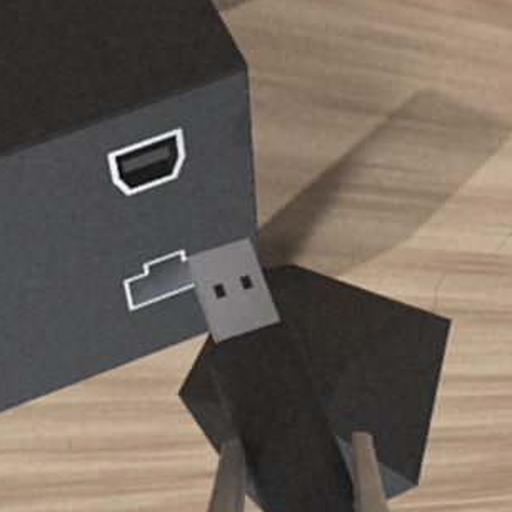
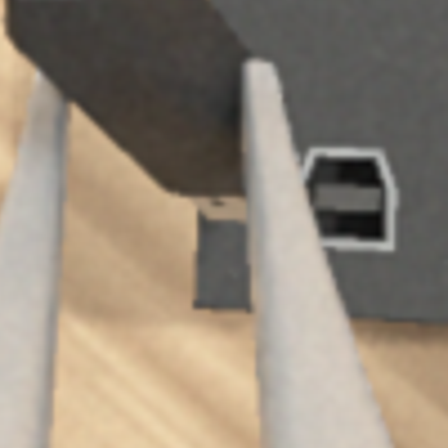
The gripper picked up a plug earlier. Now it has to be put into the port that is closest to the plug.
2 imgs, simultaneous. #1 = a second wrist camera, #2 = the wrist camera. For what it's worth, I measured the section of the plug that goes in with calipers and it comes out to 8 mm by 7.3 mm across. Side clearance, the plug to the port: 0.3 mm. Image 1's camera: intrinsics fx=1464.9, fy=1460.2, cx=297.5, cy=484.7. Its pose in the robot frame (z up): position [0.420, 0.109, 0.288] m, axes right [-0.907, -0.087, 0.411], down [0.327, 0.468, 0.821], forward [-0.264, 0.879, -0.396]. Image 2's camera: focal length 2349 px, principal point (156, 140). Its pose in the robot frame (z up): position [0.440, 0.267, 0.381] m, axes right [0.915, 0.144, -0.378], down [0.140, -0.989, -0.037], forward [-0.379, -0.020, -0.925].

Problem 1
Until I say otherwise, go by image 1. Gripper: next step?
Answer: Tilt the plug's back end 6.4 degrees to the right and 14.6 degrees nearer to the camera, pivoting on its leading end. Move the plug 2.5 mm to the left and 1.6 mm nearer to the camera. Then push it straight in.
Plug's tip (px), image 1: (217, 255)
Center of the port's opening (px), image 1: (148, 163)
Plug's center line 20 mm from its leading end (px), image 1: (270, 399)
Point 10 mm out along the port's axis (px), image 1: (177, 221)
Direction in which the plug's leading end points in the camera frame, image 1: [-0.34, -0.93, 0.15]
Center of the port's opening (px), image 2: (344, 198)
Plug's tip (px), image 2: (258, 181)
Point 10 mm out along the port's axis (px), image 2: (310, 196)
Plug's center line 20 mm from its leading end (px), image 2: (194, 111)
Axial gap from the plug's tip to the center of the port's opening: 16.3 mm
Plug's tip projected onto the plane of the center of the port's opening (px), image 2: (316, 185)
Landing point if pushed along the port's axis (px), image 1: (168, 161)
